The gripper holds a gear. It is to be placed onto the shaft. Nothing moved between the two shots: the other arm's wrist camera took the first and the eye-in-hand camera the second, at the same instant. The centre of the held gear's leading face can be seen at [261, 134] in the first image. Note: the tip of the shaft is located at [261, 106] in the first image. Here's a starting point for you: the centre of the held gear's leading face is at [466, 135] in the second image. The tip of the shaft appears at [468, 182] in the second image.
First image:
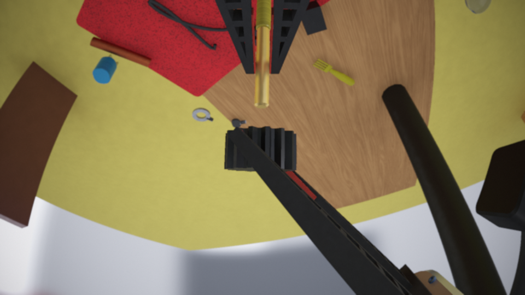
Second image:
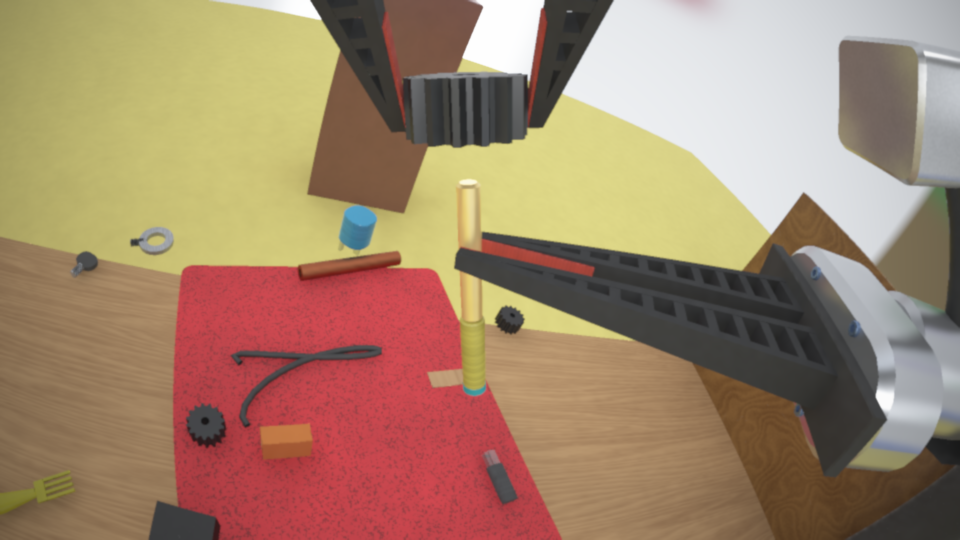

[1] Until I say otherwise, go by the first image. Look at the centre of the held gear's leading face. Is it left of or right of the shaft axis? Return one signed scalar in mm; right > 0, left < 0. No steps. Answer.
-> 0.0

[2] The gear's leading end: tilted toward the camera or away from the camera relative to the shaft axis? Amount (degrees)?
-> 0.0°
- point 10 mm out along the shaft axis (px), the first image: [261, 126]
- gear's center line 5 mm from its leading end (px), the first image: [260, 144]
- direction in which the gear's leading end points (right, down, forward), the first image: [0.02, -0.99, 0.15]
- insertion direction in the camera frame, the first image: [0.02, -0.99, 0.15]
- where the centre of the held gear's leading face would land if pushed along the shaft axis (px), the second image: [468, 182]
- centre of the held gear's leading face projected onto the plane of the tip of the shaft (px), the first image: [261, 106]

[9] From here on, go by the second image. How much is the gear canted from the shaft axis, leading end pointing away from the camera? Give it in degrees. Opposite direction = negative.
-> 0.0
